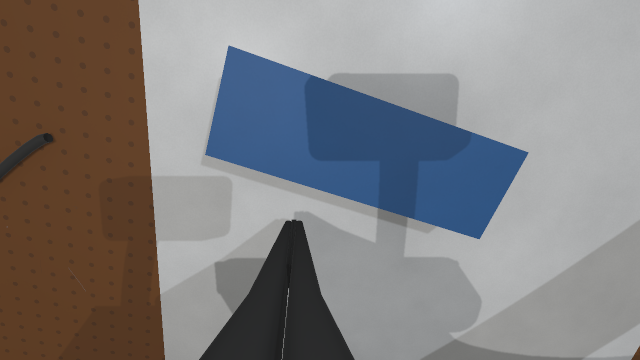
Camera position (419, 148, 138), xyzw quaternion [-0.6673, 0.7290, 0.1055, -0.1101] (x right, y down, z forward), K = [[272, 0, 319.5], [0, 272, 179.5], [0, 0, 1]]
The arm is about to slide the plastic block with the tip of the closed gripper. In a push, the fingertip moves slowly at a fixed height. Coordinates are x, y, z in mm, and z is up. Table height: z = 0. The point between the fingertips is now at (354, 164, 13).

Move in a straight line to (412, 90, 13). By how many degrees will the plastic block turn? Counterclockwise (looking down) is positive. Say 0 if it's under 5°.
32
